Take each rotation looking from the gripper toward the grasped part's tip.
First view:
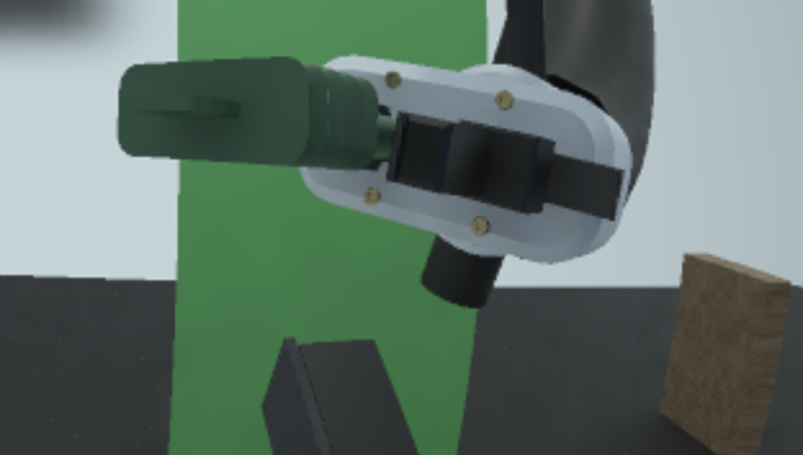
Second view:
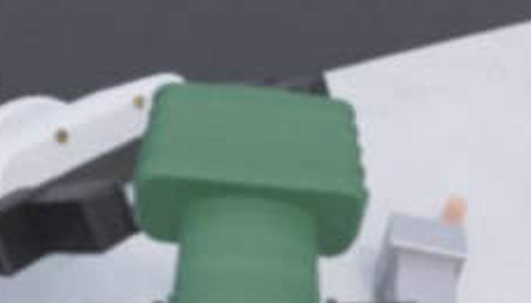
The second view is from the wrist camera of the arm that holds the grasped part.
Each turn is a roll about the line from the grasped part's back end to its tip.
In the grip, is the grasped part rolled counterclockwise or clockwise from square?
Clockwise
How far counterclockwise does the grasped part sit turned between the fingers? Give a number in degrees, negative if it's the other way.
-9
